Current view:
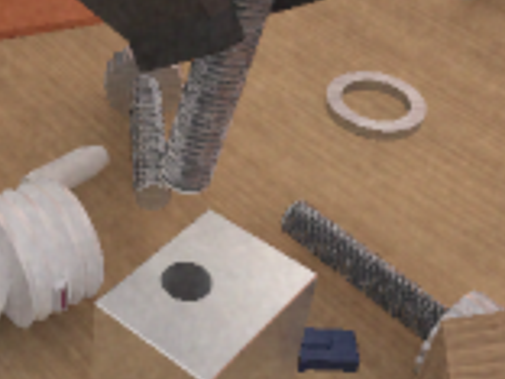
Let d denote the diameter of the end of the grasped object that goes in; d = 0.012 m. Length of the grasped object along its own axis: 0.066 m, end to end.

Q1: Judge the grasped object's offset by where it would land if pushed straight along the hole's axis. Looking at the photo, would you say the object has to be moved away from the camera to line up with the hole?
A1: No
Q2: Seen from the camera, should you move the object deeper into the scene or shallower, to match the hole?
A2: Shallower
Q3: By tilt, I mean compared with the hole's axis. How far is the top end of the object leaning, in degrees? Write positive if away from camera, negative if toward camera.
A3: +2°
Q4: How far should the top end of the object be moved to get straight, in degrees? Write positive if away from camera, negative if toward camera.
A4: -2°
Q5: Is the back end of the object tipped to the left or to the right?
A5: right
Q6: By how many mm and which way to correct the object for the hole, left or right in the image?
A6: 3 mm right
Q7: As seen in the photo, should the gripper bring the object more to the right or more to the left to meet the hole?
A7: It should bring it more to the right.
